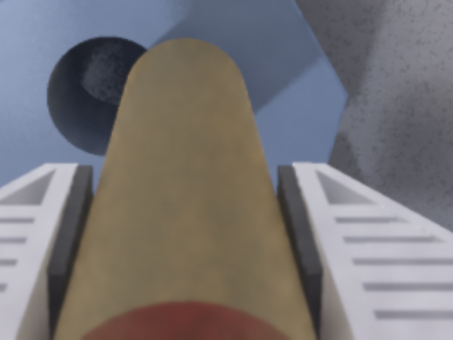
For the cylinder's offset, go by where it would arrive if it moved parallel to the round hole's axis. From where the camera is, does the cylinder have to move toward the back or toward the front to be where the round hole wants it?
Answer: back
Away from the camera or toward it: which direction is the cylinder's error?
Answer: Toward the camera.
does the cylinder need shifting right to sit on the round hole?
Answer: no
